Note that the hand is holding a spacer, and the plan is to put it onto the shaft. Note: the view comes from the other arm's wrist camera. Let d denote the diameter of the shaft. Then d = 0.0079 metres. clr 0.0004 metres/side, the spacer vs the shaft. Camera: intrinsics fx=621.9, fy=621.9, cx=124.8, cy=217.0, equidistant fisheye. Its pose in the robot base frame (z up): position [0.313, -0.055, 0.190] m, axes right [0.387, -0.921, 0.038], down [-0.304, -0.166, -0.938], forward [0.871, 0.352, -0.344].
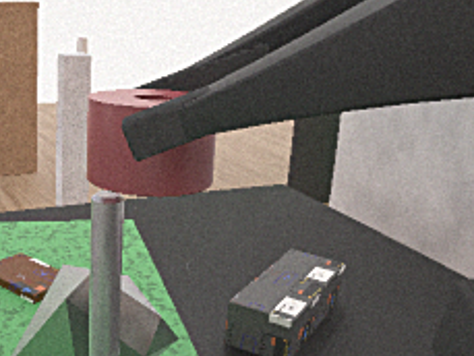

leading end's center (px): (149, 178)
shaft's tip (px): (108, 193)
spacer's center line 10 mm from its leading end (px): (151, 136)
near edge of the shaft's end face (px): (107, 197)
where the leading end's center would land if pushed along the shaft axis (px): (148, 195)
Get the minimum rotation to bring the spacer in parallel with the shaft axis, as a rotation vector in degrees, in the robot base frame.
[1, -1, 0]
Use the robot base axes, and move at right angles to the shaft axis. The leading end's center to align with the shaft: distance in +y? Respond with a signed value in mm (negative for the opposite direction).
+9
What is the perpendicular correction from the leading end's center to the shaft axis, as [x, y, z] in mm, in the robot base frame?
[-3.5, 8.9, 0.0]
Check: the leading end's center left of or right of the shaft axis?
right
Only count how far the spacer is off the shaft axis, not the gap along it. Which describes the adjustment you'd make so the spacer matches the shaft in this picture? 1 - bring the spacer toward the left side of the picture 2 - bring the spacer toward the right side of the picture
1
